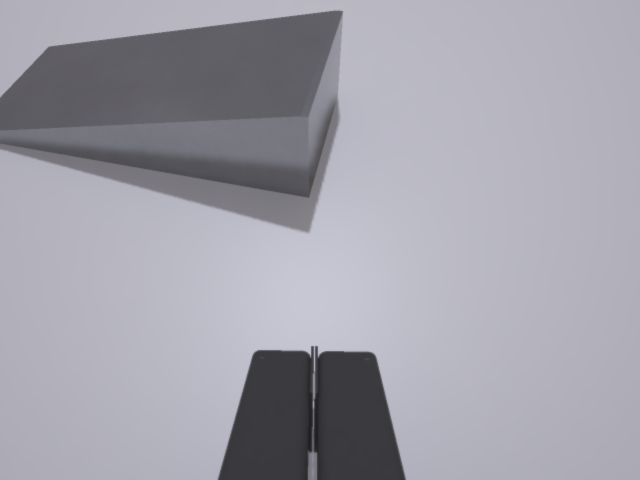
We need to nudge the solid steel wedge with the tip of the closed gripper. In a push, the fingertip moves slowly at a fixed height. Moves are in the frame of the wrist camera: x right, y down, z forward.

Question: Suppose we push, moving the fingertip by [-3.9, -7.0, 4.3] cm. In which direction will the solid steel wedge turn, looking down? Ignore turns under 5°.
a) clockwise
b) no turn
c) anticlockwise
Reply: b

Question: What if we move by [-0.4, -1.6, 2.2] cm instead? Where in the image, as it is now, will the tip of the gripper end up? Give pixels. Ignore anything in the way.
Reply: [298, 284]

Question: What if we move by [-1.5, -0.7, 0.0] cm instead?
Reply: [243, 339]

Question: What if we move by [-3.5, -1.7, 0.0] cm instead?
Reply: [148, 293]
